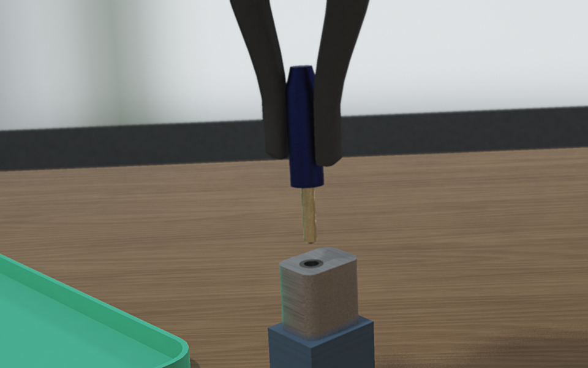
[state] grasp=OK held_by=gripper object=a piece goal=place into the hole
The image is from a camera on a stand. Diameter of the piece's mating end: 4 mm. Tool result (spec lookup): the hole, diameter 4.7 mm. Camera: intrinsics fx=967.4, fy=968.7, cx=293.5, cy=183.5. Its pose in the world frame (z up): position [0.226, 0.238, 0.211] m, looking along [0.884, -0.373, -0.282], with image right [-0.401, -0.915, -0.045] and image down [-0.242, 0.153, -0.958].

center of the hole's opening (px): x=311, y=263
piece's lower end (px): x=310, y=242
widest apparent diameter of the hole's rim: 15 px
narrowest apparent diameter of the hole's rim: 6 px
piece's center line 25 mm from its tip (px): x=306, y=161
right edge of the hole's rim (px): x=319, y=263
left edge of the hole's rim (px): x=303, y=264
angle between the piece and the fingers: 8°
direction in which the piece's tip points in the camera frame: [0.06, 0.98, 0.20]
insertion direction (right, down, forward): [0.04, 0.96, 0.28]
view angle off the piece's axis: 75°
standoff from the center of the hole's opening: 6.9 mm
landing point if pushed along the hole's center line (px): x=311, y=263
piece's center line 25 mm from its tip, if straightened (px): x=307, y=163

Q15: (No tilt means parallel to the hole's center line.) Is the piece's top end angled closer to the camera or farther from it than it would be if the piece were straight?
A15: It's angled farther from the camera.

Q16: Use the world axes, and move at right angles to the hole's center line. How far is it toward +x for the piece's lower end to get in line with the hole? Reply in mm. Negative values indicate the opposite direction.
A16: 0.0

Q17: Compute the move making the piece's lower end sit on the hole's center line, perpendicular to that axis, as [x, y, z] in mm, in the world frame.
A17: [0.0, 0.0, 0.0]

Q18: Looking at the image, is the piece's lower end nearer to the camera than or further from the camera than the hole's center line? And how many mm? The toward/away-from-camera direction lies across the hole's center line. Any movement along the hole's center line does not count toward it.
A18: 0.0 mm

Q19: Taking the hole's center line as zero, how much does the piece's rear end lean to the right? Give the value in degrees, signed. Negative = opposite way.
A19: -1

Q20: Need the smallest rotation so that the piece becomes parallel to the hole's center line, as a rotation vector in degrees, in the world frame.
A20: [-1, -5, 0]
